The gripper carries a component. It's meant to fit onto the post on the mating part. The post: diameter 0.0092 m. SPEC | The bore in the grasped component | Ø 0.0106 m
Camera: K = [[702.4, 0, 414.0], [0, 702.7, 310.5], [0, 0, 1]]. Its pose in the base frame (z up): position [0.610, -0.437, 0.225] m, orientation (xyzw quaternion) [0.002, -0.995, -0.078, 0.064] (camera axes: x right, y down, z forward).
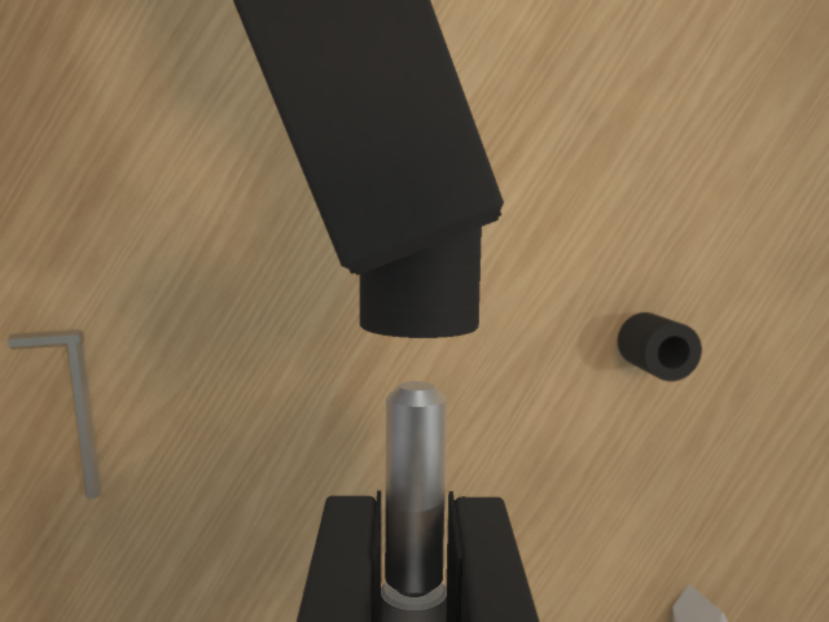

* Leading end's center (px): [419, 326]
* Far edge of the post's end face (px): [416, 381]
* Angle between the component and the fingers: 22°
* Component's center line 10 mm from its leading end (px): [420, 263]

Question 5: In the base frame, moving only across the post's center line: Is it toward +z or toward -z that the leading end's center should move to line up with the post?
+z
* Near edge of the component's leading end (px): [418, 338]

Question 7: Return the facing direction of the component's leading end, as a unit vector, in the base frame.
[0.00, 1.00, -0.01]

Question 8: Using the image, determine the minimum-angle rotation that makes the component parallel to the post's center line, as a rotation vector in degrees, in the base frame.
[0, 0, 0]

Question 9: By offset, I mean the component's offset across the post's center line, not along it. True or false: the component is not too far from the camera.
False

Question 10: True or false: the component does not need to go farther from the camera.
True
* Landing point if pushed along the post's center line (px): [418, 375]
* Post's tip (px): [416, 385]

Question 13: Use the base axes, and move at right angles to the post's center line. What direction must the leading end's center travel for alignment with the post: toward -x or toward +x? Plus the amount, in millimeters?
+x, 1.1 mm
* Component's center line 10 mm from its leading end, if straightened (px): [420, 263]
